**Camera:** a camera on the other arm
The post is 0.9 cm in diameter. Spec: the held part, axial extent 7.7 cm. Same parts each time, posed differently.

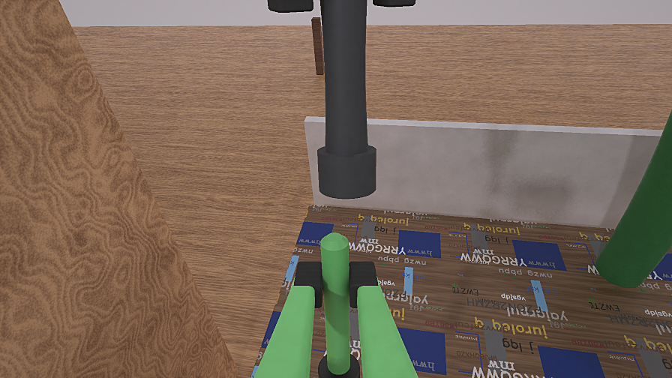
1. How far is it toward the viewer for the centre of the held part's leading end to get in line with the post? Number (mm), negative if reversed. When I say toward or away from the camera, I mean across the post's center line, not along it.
2.9

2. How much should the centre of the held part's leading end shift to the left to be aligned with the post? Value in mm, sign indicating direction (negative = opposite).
4.4

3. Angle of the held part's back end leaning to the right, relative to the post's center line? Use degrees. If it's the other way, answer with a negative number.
0

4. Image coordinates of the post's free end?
(334, 237)

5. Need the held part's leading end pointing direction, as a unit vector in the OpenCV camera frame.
[0.03, 0.94, 0.33]

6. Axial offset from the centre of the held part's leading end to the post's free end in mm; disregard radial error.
15.5 mm

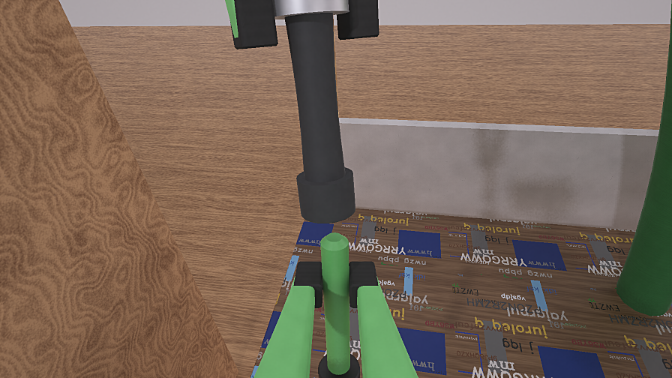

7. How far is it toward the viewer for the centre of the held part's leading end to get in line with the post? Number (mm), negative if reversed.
3.9

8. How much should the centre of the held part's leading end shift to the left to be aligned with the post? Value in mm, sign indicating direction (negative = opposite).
-1.6

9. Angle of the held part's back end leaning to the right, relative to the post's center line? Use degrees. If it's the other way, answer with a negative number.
-3

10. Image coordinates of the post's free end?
(334, 237)

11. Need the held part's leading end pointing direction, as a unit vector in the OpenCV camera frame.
[0.08, 0.93, 0.37]

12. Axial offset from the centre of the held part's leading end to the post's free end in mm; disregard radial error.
7.2 mm

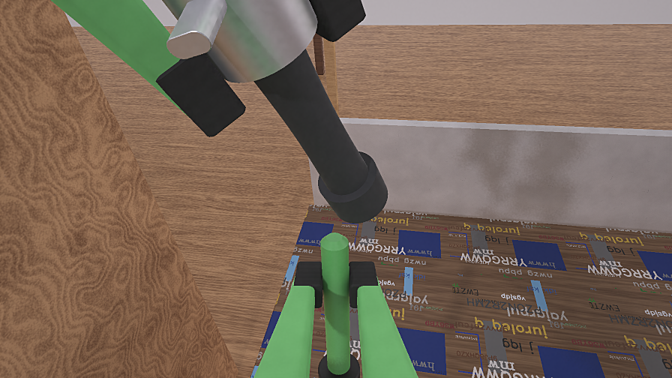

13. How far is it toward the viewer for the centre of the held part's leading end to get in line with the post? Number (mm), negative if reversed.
1.4

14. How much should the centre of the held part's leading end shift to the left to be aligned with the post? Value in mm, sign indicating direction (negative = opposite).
8.2

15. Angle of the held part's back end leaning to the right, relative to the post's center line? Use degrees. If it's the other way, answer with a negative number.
-19

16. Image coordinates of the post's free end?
(334, 237)

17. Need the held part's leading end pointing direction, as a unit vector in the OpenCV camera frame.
[0.36, 0.54, 0.76]

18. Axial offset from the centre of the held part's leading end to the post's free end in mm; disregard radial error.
13.1 mm

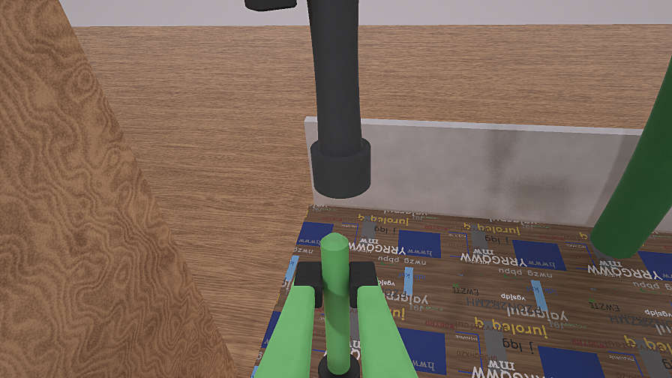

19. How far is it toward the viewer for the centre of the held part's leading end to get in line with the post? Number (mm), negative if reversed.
3.7

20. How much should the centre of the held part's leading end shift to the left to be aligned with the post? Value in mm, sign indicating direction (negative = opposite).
2.9

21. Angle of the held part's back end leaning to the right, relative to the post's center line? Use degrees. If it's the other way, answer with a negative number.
-2

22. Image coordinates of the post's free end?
(334, 237)

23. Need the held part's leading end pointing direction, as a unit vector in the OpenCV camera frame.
[0.05, 0.84, 0.54]

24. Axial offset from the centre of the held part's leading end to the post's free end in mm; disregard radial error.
17.1 mm

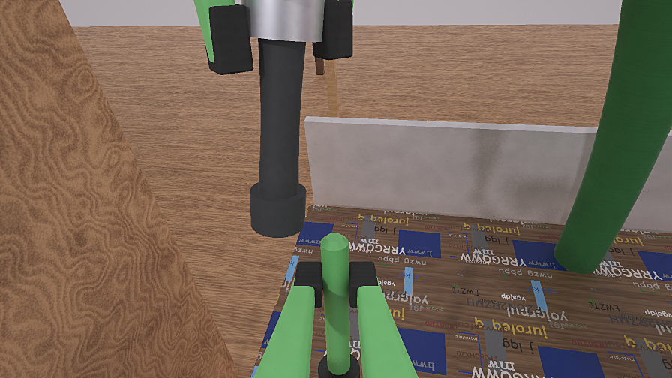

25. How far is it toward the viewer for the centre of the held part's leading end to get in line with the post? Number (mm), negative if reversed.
7.0

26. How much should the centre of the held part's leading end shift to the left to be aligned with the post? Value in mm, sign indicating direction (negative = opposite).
-17.6

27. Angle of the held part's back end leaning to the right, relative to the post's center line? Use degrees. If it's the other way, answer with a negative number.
7

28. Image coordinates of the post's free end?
(334, 237)

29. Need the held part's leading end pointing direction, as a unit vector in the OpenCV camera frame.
[-0.08, 0.91, 0.41]

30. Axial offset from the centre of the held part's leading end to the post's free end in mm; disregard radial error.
2.1 mm

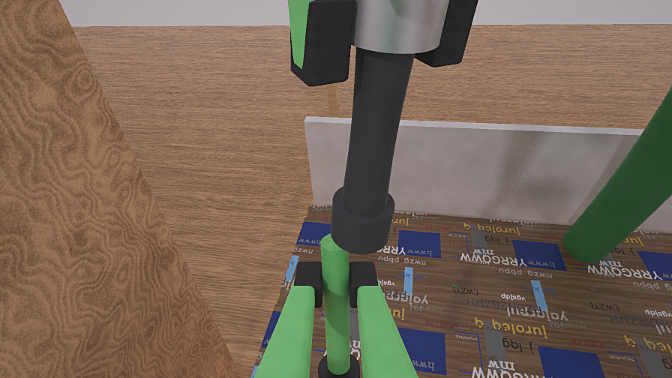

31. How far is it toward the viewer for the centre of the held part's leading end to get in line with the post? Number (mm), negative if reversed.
-5.2

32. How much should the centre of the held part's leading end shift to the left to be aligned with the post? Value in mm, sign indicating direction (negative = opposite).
7.7

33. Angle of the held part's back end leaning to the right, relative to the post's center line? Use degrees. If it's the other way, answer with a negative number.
5

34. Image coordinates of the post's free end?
(334, 237)

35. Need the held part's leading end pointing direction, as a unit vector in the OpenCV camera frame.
[-0.06, 0.78, 0.62]

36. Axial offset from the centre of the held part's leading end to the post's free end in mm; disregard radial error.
5.0 mm
